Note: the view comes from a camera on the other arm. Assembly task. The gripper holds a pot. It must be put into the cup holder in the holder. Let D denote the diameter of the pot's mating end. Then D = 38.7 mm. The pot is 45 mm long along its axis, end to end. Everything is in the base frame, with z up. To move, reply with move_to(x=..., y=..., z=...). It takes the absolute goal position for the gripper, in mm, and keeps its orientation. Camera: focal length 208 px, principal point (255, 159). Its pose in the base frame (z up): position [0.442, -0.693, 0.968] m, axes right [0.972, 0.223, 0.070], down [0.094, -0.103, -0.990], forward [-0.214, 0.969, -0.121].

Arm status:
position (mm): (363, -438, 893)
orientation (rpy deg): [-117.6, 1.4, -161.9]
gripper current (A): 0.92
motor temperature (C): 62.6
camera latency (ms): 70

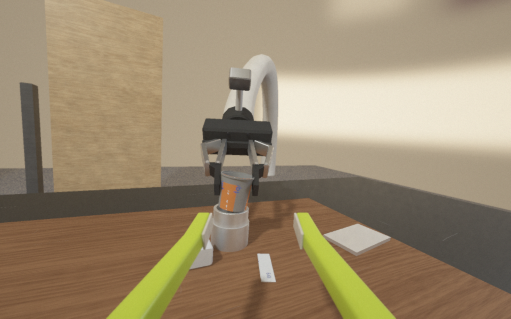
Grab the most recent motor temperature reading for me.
62.6 C
